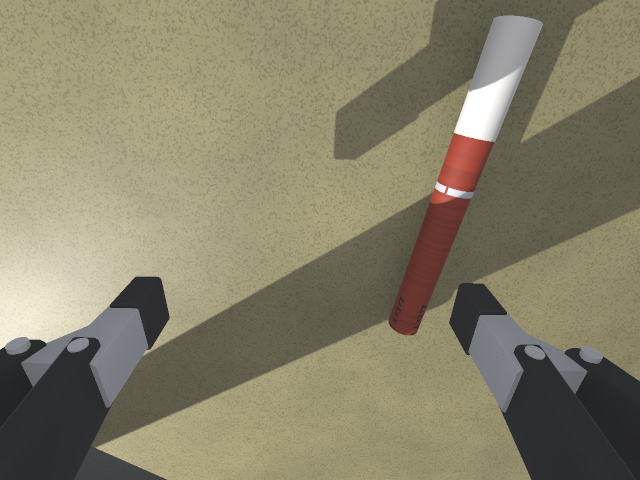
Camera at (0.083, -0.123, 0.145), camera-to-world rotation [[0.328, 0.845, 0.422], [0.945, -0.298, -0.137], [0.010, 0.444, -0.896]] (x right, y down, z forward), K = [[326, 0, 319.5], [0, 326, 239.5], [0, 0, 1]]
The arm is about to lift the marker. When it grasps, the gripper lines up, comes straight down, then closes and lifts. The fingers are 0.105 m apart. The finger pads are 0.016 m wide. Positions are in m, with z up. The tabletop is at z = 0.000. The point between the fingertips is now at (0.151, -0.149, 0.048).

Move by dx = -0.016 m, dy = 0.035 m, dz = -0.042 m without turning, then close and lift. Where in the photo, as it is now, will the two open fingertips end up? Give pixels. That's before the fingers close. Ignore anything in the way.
(256, 192) and (490, 198)

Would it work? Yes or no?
Yes

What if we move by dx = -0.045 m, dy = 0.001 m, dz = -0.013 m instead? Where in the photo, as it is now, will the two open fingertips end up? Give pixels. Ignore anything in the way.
(114, 172) and (420, 181)

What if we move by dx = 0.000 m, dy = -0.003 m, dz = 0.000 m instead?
(159, 300) and (445, 306)

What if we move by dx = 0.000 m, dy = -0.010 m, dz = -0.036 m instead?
(179, 257) and (404, 262)

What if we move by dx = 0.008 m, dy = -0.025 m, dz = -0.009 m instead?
(133, 316) and (388, 321)
